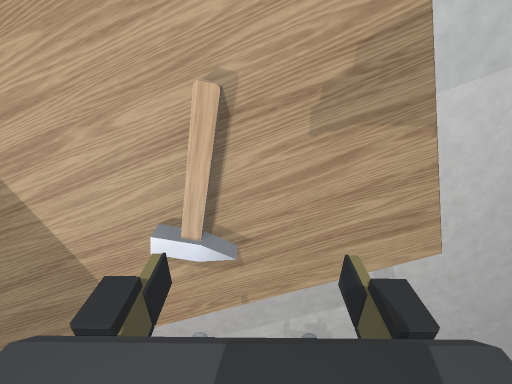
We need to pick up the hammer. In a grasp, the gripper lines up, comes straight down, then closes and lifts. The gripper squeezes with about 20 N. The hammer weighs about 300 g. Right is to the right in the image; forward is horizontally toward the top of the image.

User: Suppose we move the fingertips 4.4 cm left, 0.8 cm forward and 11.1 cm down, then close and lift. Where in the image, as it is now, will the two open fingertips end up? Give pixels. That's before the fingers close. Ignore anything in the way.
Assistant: [159, 172] and [257, 173]

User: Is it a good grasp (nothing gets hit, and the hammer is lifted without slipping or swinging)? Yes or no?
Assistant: Yes

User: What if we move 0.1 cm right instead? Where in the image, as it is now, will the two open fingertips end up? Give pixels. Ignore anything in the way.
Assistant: [170, 268] and [343, 270]

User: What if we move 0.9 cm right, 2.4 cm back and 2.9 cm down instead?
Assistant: [202, 262] and [336, 263]

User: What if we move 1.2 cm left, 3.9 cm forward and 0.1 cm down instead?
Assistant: [129, 203] and [327, 205]

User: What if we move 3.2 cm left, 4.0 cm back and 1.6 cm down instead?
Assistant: [138, 295] and [275, 296]
